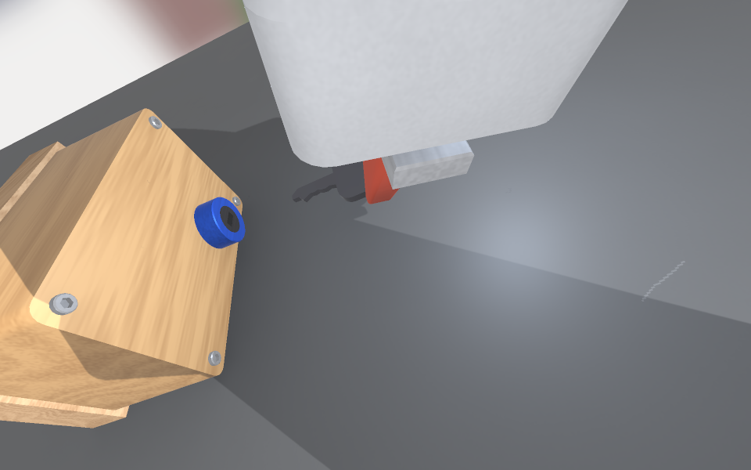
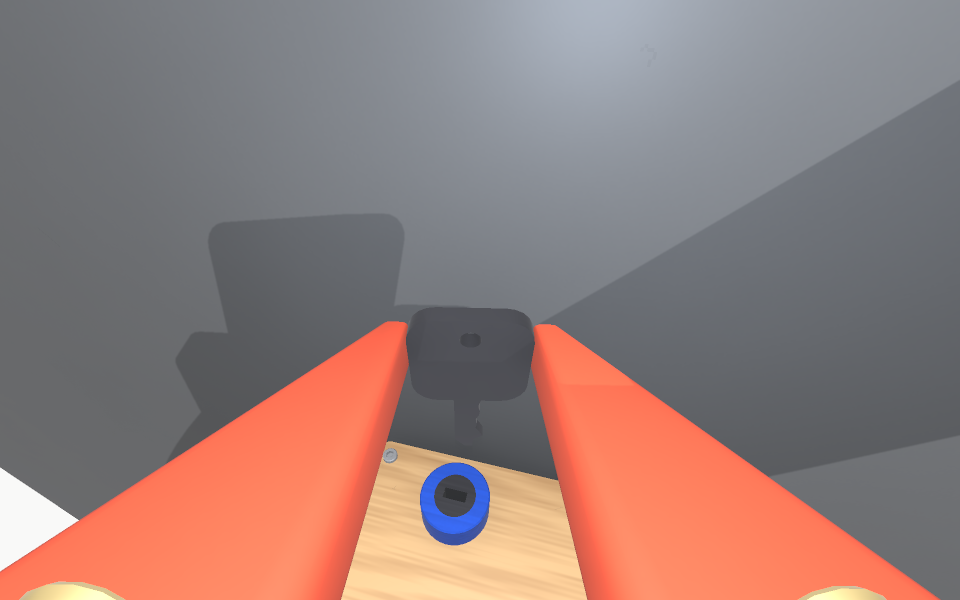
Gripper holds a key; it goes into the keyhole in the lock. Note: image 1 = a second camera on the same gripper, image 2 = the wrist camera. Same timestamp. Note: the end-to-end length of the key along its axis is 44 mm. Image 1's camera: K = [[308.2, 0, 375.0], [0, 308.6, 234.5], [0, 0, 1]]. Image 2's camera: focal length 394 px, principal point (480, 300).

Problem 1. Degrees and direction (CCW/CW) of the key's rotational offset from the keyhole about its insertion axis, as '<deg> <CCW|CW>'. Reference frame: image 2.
13 CCW

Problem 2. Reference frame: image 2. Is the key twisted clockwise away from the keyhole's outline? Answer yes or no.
No

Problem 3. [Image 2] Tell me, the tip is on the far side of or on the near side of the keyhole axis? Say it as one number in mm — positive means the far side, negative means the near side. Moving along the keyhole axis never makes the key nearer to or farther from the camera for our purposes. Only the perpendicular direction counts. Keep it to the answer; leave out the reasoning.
-1

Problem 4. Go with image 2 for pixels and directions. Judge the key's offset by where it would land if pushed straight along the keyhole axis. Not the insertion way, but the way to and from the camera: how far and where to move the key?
1 mm farther from the camera

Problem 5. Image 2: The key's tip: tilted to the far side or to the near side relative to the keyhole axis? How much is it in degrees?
far side, 2 degrees

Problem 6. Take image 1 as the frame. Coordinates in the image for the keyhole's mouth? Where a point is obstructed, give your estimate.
(230, 219)

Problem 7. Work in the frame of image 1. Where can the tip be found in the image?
(293, 199)

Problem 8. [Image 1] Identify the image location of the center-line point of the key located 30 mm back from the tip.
(358, 170)

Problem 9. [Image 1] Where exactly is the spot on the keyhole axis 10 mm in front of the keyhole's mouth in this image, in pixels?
(249, 210)

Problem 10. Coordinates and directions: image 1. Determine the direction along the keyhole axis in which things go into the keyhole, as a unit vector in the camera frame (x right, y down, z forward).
[-0.93, 0.35, 0.13]

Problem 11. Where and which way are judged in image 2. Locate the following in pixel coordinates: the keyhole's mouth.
(455, 495)

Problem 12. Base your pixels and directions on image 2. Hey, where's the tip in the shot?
(468, 440)

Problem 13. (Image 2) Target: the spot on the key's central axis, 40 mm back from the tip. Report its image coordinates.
(470, 328)

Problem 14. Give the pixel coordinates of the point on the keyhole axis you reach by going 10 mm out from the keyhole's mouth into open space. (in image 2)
(454, 478)

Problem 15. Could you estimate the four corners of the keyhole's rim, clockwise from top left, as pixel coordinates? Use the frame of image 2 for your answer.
(445, 487), (467, 492), (465, 502), (442, 497)

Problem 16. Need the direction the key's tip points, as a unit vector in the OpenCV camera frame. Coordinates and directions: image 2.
[-0.03, 0.75, 0.66]

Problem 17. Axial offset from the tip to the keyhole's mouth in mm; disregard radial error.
31 mm

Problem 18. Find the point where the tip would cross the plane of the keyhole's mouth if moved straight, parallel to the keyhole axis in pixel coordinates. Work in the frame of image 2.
(467, 497)

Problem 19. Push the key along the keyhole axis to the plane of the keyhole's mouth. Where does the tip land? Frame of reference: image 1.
(229, 225)
